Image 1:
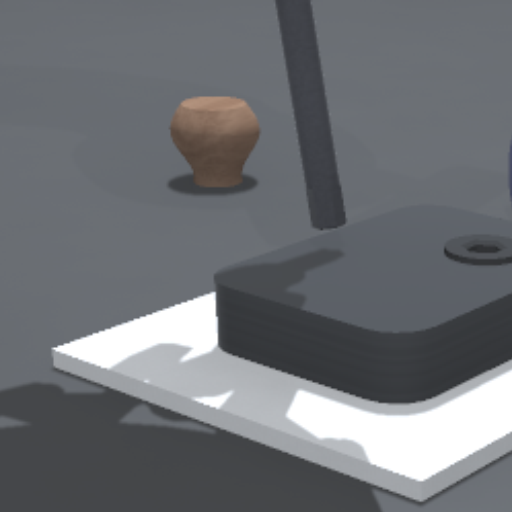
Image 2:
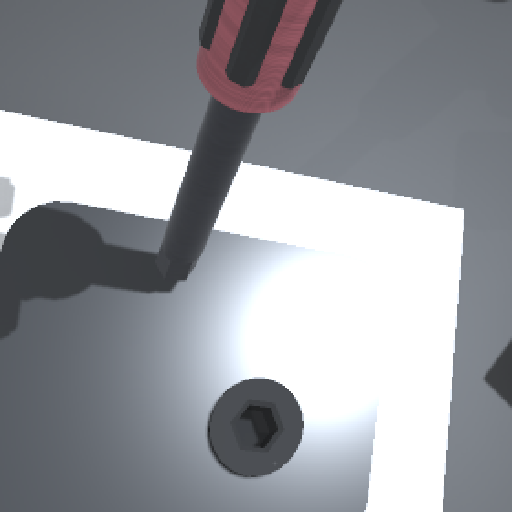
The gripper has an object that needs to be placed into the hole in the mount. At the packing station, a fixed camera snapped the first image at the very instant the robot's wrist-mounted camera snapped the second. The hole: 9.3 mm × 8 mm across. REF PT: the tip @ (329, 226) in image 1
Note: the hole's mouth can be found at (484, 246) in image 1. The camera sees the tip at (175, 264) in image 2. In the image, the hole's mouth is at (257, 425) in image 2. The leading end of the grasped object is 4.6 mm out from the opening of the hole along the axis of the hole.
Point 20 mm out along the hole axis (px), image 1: (485, 166)

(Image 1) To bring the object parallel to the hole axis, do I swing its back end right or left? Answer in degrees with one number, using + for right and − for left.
8.0

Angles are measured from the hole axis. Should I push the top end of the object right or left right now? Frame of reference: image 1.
Right
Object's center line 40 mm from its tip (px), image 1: (302, 57)
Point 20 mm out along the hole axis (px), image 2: (277, 417)
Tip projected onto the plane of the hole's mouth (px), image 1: (330, 245)

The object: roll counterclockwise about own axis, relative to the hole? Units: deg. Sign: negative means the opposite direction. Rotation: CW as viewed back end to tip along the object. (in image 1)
7.1

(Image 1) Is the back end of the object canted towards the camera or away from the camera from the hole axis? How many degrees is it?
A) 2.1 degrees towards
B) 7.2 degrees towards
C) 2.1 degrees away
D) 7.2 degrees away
D

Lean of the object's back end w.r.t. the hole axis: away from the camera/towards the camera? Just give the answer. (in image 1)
Away

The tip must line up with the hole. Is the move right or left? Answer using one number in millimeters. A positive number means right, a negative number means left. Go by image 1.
37.7

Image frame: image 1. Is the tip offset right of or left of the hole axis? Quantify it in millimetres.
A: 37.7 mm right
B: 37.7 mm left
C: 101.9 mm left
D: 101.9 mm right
B
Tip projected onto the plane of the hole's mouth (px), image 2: (173, 269)
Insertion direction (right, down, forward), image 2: [-0.35, 0.39, 0.85]

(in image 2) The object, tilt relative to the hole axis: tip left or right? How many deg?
Left, 1.5 degrees

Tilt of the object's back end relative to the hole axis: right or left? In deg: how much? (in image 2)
Right, 1.5 degrees
